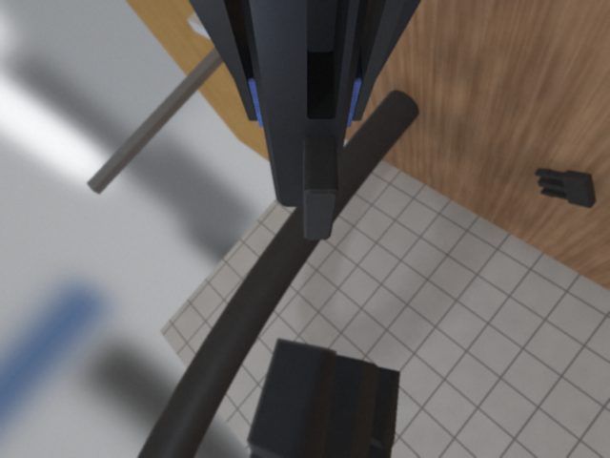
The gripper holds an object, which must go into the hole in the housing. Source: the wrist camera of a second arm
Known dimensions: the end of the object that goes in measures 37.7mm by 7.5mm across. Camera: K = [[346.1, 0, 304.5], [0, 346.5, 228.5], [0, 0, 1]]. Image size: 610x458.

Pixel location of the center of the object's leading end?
[350, 358]
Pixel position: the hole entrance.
[324, 65]
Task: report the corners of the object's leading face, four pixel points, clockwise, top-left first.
[275, 337], [325, 347], [401, 372], [365, 364]
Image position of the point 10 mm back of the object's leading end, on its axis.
[339, 426]
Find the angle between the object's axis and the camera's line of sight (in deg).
88°
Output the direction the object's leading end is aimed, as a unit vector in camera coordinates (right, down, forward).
[0.21, -0.91, 0.35]
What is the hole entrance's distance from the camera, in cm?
9.1 cm
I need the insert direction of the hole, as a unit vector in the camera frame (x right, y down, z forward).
[0.00, -0.93, 0.37]
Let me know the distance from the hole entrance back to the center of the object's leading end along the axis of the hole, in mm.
65.2 mm
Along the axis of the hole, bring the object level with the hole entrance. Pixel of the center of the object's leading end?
[337, 59]
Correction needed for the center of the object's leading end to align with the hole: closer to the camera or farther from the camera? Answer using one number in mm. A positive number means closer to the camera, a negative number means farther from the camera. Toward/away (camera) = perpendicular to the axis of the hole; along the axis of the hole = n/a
-1.4
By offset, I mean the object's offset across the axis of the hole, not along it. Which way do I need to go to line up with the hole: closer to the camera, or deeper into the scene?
Deeper into the scene.
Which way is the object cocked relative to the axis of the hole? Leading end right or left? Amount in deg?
Right, 12°
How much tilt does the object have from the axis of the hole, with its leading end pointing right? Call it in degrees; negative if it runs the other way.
12
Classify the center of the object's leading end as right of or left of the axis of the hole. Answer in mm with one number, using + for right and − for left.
3.1
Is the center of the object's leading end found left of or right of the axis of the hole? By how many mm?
Right, 3.1 mm
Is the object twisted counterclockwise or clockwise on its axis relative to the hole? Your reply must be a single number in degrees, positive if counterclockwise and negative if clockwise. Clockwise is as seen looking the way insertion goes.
29
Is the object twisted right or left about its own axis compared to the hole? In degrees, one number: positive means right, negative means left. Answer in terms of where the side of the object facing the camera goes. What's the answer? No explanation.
-29
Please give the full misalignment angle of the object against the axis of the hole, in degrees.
12°
